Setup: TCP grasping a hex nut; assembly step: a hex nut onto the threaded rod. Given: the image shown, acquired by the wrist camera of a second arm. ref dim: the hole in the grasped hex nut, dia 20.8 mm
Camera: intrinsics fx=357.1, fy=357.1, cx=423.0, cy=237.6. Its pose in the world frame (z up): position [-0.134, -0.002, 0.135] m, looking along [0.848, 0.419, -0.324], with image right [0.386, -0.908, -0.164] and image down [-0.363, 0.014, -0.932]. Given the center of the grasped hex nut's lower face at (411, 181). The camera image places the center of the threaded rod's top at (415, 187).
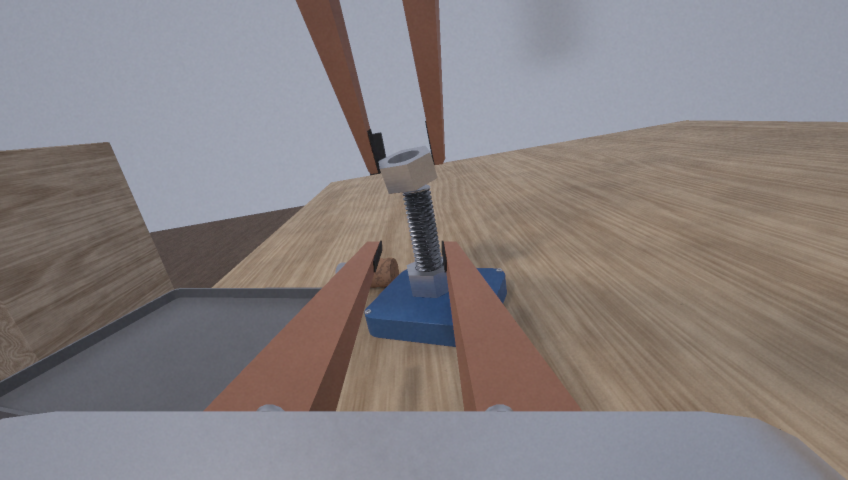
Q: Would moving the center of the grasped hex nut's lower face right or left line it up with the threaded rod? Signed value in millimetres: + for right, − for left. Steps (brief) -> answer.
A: Bottom at (411, 181), threaded rod at (415, 187)
Gap along the axis ≈ 5.7 mm
Pushed straight on, it lands at (413, 190)
Its miss has a component of 3.1 px left
Scale that way ≈ 1.52 px/mm
Offset = 3.1 / 1.52 = 2.0 mm
Answer: 2.0

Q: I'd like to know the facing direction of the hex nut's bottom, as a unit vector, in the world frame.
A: [0.20, -0.05, -0.98]

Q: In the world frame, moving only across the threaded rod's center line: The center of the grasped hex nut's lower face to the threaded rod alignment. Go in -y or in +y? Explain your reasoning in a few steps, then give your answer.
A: Move right ≈ 2.1 mm, along [0.44, -0.90, 0.00]
Move away from the camera ≈ 6.8 mm, along [0.90, 0.44, 0.00]
y: 2.1 × -0.9 + 6.8 × 0.44 = 1.1 mm
Answer: +y

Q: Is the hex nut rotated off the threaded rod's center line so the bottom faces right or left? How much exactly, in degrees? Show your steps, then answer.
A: Bottom at (411, 181)
10 mm back along its center line: (406, 167)
If it were straight, that would be at (408, 166)
The difference has a component of 2.1 px left
At about 1.58 px/mm, that's 2.1 / 1.58 = 1.3 mm
Its tail end leans asin(1.3 / 10) = 7° that way, so its bottom points right
Answer: Right, 7 degrees

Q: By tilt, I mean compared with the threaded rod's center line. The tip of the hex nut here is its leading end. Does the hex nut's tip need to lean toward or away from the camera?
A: It needs to lean toward the camera.

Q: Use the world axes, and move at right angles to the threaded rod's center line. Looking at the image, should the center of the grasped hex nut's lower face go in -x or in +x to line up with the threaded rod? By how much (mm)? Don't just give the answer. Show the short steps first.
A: Move right ≈ 2.1 mm, along [0.44, -0.90, 0.00]
Move away from the camera ≈ 6.8 mm, along [0.90, 0.44, 0.00]
x: 2.1 × 0.44 + 6.8 × 0.9 = 7.0 mm
Answer: +x, 7.0 mm

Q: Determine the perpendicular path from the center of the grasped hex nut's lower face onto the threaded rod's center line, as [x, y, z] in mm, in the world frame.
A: [7.0, 1.1, 0.0]

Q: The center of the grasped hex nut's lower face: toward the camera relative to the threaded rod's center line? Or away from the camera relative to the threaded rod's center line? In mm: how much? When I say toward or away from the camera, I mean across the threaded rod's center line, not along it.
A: Unclear from this view: somewhere between 16.0 mm toward and 1.0 mm toward. I'd look again from closer, or from another side.
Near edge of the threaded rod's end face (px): (416, 190)
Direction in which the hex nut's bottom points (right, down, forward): [0.28, 0.84, 0.46]
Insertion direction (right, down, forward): [0.16, 0.93, 0.32]
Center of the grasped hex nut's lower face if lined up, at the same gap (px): (414, 179)
